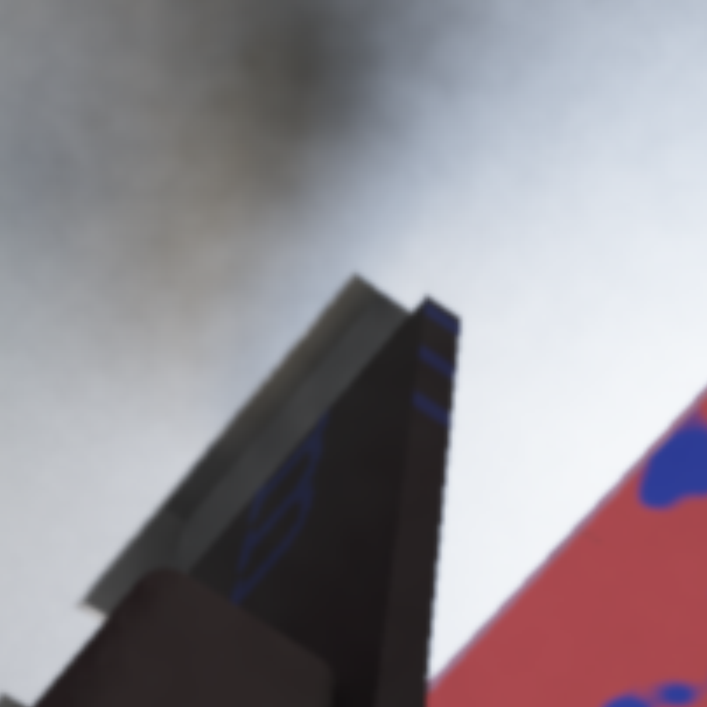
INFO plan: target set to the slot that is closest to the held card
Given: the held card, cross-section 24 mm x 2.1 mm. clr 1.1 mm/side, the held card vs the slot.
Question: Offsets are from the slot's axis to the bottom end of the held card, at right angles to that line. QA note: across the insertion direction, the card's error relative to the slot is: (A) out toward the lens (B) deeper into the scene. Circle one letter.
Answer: A
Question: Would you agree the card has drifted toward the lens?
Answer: Yes
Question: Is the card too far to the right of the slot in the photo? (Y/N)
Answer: Y
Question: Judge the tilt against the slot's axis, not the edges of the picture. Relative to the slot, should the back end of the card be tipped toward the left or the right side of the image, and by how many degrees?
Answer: Toward the left side, 2 degrees
